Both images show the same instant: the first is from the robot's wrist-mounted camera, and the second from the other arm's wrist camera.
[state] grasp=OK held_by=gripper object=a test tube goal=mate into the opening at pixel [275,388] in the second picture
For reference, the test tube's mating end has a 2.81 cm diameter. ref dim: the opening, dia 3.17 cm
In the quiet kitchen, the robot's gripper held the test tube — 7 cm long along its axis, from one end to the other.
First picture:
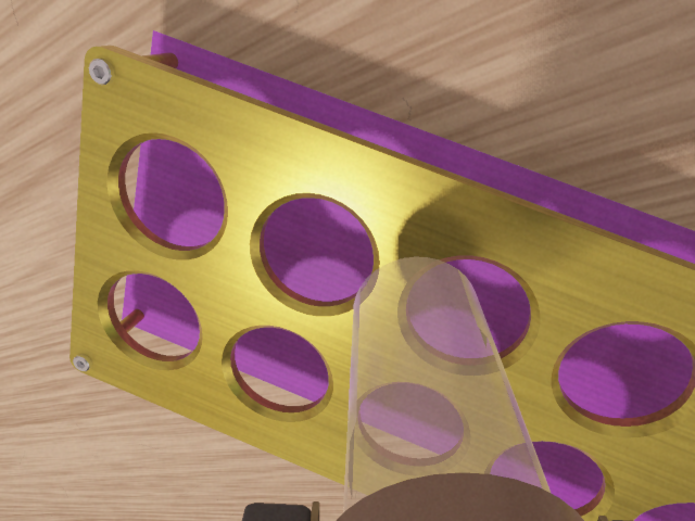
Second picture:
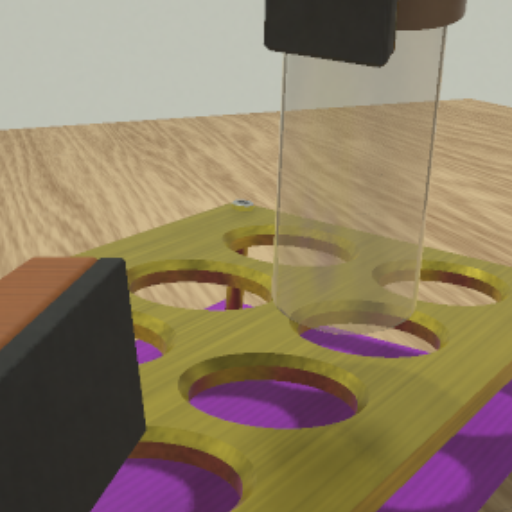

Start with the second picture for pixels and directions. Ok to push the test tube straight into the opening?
No. Tilt the test tube's tail end 2° right and 11° farther from the camera, pivoting on its tip. Move the test tube 11.3 mm left and 10.4 mm closer to the camera. Then push it straight in.
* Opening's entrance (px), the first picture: [466, 318]
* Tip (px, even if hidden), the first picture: [414, 310]
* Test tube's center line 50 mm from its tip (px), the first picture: [443, 496]
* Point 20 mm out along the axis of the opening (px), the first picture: [463, 365]
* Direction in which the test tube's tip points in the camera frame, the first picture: [0.04, -0.44, 0.90]
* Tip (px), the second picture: [344, 300]
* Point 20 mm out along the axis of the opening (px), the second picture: [285, 289]
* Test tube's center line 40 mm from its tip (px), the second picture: [359, 110]
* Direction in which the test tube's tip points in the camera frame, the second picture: [-0.14, 0.87, 0.47]
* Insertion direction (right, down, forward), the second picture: [-0.15, 0.95, 0.29]
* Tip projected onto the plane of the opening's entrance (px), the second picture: [336, 372]
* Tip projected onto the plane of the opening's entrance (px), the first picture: [422, 280]

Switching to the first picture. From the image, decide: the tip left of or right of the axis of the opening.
Left

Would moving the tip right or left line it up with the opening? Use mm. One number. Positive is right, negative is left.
12.3
